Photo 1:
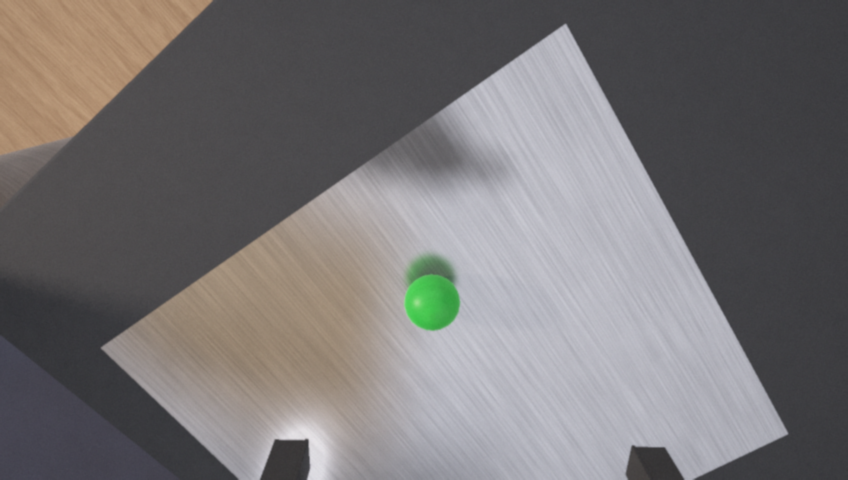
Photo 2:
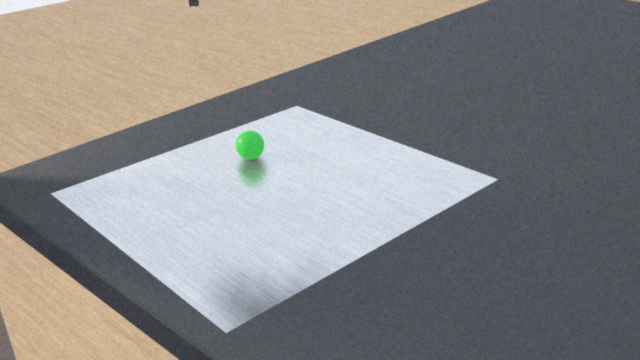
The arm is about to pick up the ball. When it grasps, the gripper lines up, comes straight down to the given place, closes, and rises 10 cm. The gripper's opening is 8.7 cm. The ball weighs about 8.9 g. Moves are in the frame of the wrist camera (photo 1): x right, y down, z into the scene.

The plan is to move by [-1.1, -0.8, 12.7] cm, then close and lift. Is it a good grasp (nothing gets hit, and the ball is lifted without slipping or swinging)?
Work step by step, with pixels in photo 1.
Open fingertips: [342, 337] and [509, 340]
Their height above the table: 3.6 cm
Way in: clear.
Between the pads: nothing. They close 0.6 cm short of it.
Answer: No

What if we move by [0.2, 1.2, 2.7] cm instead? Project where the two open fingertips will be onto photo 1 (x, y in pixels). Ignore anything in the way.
[335, 454] and [602, 459]
